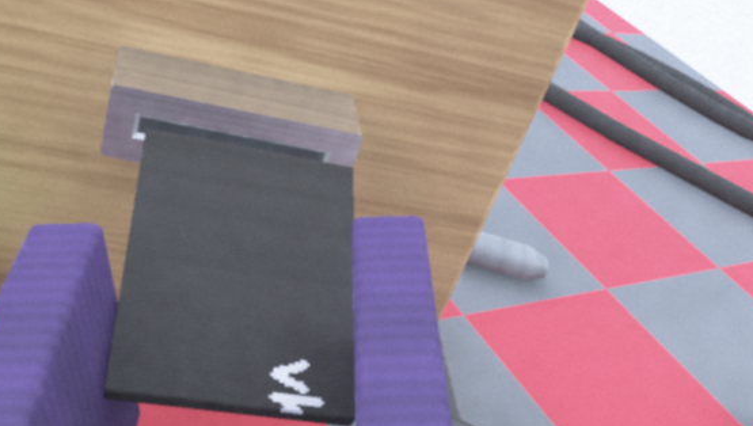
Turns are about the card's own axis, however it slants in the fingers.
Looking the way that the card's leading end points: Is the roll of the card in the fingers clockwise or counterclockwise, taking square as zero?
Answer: Clockwise
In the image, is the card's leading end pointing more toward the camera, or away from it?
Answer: Away
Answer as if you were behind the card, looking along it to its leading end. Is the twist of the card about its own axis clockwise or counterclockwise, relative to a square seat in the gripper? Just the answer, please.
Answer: Clockwise
